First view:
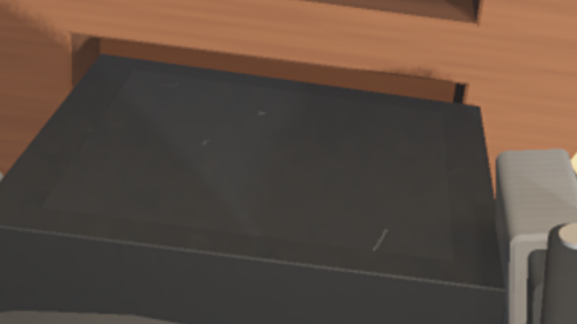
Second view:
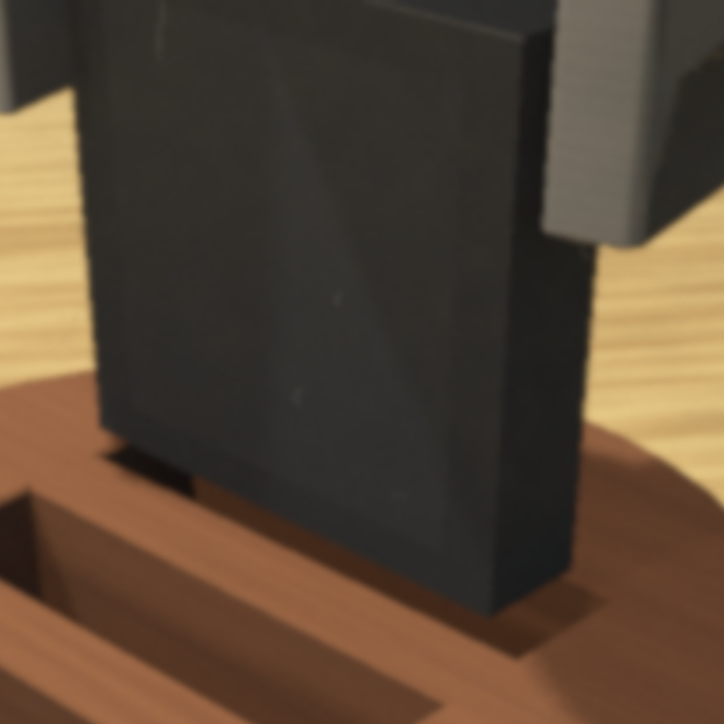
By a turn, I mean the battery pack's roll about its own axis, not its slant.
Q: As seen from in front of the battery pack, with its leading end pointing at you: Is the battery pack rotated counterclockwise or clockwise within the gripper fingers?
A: Counterclockwise
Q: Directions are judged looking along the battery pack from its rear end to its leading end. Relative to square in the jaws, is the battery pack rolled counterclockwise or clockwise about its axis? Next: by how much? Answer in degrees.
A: 11° clockwise
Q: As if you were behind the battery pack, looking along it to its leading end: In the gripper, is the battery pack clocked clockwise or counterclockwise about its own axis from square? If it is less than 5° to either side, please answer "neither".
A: Clockwise
